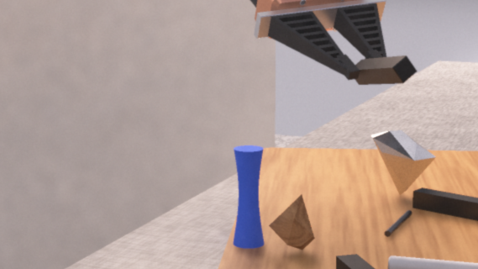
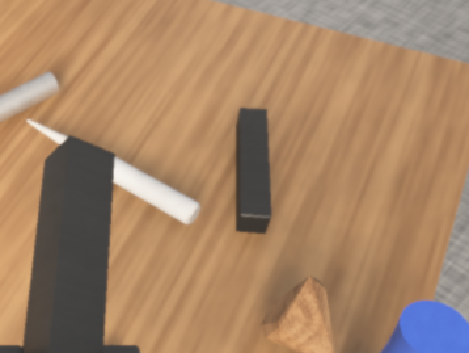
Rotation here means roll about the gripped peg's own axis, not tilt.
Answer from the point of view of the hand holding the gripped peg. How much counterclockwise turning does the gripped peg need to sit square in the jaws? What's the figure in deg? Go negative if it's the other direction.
29
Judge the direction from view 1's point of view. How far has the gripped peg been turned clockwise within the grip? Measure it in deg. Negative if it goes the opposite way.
-29
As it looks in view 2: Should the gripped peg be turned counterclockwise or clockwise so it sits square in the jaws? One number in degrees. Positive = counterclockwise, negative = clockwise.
29
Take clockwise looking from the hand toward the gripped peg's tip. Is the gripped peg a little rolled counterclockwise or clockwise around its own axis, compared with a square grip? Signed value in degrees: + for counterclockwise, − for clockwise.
-29
